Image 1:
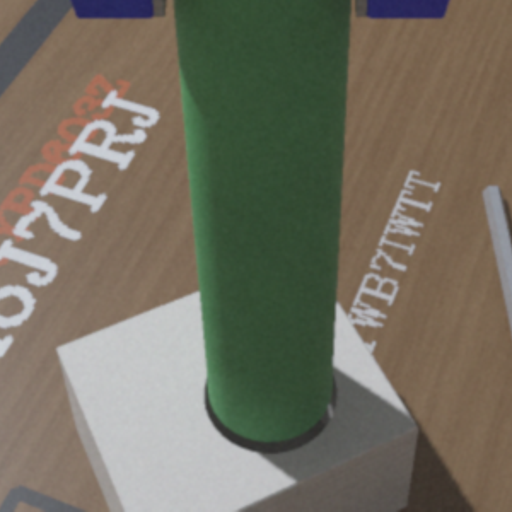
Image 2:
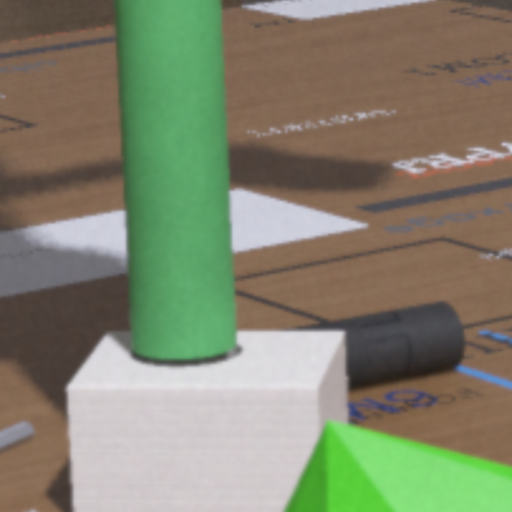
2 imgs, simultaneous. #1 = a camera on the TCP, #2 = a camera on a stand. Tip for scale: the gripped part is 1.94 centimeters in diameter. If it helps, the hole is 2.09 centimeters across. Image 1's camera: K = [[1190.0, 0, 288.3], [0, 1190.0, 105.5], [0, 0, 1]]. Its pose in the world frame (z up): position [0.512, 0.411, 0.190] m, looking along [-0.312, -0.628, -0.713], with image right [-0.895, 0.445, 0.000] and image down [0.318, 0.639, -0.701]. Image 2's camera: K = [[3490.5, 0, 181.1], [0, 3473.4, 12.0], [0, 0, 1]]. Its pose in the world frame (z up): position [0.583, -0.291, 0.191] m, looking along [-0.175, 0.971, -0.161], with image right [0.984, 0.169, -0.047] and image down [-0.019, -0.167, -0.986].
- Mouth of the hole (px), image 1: [270, 392]
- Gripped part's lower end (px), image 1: [270, 385]
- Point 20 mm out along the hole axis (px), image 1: [268, 319]
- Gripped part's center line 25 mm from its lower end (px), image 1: [268, 290]
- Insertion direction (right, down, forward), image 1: [0.00, 0.70, 0.71]
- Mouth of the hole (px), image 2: [186, 352]
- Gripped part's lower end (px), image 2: [184, 345]
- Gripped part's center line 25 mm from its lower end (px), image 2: [177, 212]
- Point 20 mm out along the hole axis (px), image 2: [181, 246]
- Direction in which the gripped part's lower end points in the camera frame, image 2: [0.05, 0.99, 0.16]
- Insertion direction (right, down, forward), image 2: [0.05, 0.99, 0.16]
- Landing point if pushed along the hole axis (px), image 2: [184, 352]
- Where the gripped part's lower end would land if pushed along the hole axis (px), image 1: [270, 390]
